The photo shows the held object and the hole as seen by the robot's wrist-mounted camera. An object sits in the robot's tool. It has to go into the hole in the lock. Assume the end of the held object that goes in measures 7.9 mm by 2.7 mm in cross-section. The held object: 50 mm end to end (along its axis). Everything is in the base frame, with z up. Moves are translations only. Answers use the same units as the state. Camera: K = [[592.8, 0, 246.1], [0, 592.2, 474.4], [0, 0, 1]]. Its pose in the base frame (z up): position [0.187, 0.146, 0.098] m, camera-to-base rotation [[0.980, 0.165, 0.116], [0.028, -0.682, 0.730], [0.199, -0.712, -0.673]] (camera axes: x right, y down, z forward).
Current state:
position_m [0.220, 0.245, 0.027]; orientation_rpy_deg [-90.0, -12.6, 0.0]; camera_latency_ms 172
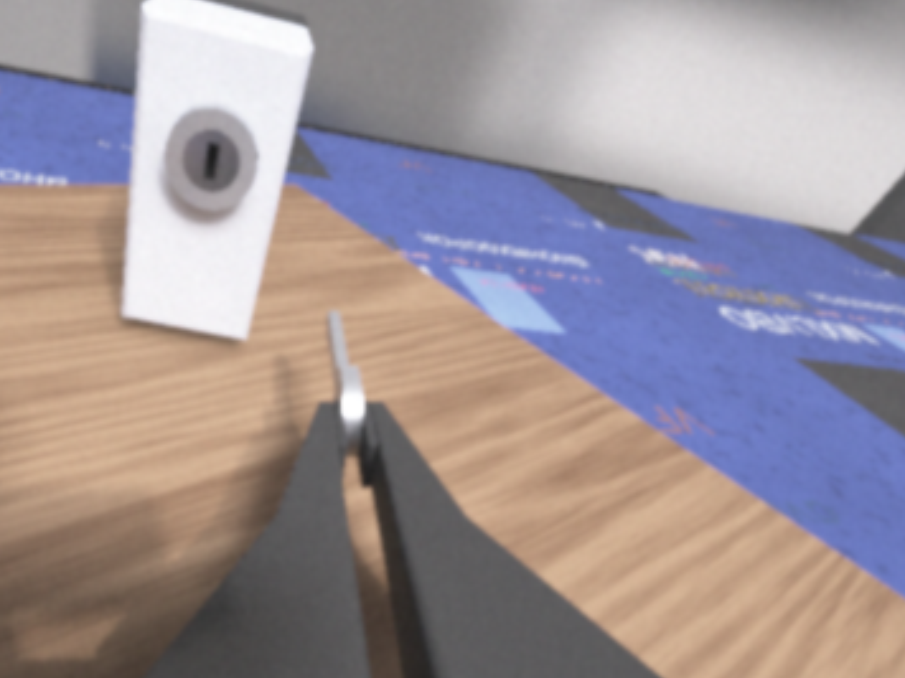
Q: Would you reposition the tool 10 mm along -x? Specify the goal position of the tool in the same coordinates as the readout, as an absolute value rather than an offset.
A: [0.210, 0.245, 0.027]
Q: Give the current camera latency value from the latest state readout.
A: 172 ms
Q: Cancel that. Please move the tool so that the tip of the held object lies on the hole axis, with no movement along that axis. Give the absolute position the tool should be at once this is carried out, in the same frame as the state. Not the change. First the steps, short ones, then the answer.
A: Now at [0.220, 0.245, 0.027]
Move by [-0.038, 0.000, 0.028]
x: 0.220 - 0.038 = 0.182
y: 0.245 + 0.000 = 0.245
z: 0.027 + 0.028 = 0.055
=> [0.182, 0.245, 0.055]
